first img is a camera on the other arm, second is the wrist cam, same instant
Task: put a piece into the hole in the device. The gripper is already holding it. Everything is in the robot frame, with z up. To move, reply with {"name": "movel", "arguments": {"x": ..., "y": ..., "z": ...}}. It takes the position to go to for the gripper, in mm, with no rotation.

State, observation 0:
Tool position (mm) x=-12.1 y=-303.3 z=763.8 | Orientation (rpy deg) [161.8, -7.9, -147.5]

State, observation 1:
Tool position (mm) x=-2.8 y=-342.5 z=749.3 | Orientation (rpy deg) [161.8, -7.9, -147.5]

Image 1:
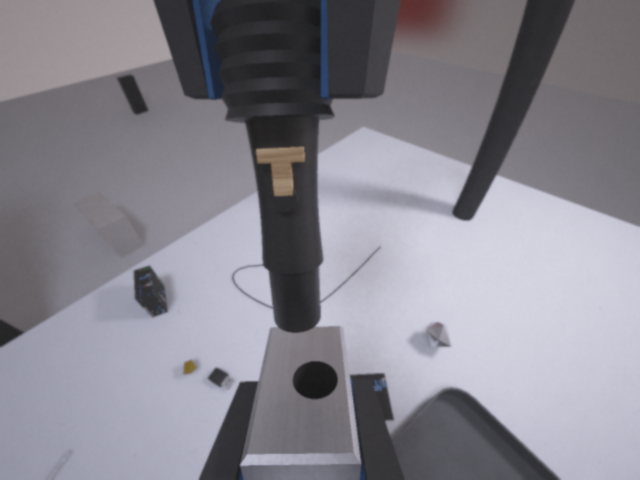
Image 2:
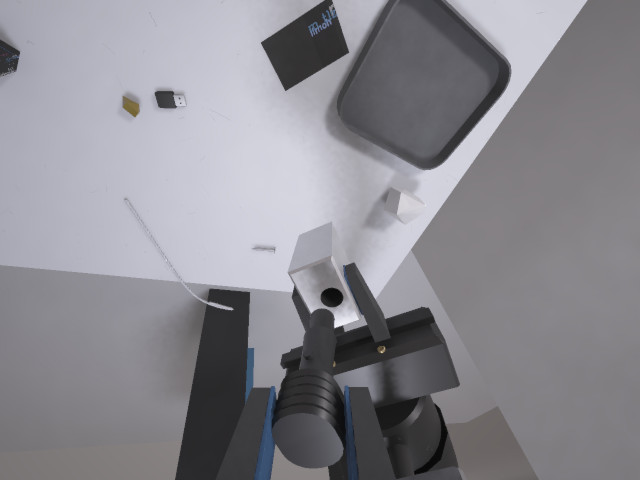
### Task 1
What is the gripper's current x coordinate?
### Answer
-2.8 mm
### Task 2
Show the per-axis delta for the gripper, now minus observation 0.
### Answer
x=9.3 y=-39.2 z=-14.5
